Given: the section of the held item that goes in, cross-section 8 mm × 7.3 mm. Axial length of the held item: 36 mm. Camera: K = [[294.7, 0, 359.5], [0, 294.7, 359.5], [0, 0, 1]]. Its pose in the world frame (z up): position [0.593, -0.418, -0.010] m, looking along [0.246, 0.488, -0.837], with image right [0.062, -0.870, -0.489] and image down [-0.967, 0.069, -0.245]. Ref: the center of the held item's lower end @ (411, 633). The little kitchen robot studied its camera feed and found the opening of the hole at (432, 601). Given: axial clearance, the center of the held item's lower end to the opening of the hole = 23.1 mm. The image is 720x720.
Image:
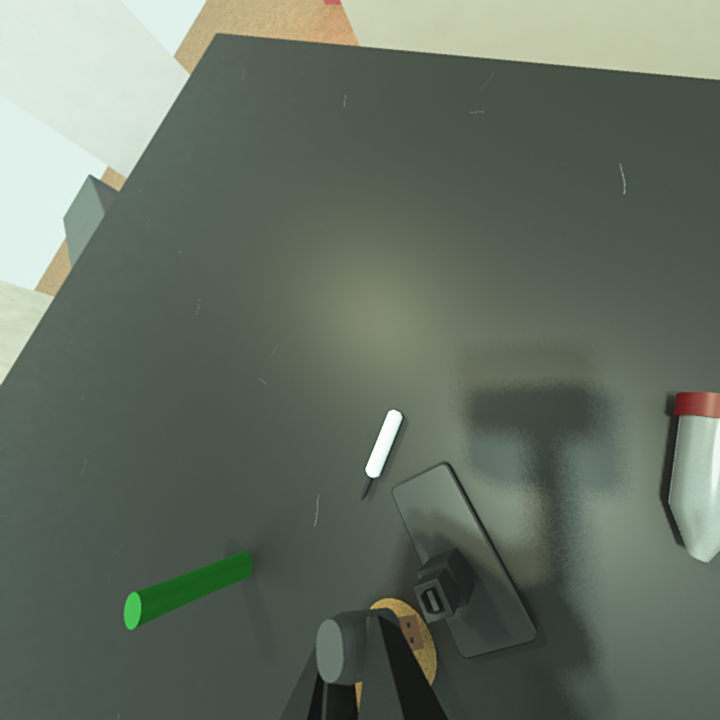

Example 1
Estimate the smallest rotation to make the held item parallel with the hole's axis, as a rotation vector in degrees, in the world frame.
[15, -14, 0]

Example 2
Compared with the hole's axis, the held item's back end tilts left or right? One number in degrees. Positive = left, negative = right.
14

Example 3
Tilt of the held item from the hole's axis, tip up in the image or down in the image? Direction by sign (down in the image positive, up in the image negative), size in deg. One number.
15

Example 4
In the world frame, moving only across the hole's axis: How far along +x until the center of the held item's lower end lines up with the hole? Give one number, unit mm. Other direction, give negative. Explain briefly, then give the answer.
Move right ≈ 0.1 mm, along [0.07, -1.00, 0.00]
Move down in the image ≈ 0.0 mm, along [-1.00, -0.07, 0.00]
x: 0.1 × 0.07 + 0.0 × -1.0 = 0.0 mm
Answer: 0.0

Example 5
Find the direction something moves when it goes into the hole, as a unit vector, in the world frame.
[0.00, 0.00, -1.00]
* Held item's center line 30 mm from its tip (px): (346, 646)
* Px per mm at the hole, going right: 2.6
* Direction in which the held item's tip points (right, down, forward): [0.67, 0.44, 0.60]
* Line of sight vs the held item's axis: 35°
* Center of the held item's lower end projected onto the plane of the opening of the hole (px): (431, 601)
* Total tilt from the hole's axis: 21°
